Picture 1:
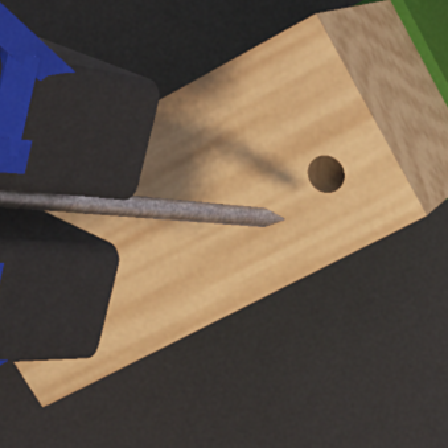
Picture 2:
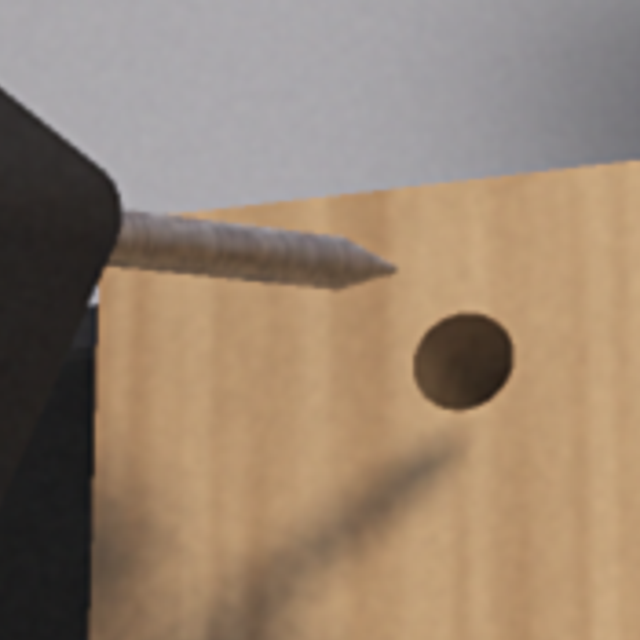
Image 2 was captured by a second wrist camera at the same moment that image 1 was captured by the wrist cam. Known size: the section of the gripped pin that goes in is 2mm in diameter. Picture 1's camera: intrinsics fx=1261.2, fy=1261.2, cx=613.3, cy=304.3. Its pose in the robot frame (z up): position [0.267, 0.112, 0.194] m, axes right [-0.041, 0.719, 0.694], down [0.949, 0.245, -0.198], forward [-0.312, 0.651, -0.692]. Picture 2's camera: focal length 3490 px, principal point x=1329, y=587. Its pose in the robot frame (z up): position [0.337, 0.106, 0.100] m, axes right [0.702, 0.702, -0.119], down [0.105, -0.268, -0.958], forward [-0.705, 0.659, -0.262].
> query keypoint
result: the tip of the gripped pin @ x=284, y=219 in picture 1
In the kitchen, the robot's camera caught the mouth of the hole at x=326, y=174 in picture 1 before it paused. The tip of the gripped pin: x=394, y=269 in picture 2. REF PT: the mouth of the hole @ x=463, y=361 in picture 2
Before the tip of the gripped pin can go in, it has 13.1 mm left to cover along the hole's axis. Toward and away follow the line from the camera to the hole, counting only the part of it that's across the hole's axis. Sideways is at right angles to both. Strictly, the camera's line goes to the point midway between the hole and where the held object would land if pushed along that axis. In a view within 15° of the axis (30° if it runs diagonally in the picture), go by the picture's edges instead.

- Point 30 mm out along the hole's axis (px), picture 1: x=219, y=234
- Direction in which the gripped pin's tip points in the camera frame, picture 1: [0.47, 0.00, 0.88]
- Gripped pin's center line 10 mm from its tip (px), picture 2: x=194, y=246
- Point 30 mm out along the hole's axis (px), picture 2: x=156, y=53
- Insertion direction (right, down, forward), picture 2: [0.10, 0.28, 0.95]
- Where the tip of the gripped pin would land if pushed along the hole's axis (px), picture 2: x=509, y=386
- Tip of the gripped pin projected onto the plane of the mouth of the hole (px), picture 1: x=324, y=194

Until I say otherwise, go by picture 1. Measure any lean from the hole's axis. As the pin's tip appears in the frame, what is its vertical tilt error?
Tip tilted down

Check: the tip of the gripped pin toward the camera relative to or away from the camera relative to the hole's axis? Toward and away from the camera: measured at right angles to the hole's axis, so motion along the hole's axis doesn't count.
Away

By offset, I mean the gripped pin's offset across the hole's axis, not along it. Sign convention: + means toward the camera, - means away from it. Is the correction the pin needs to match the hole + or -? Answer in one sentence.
The correction is +.

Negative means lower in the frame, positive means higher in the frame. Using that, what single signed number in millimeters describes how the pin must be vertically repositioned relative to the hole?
+2 mm

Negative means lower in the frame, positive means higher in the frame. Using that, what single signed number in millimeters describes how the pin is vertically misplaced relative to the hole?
-2 mm

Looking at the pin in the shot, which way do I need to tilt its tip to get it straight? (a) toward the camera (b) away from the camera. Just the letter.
b
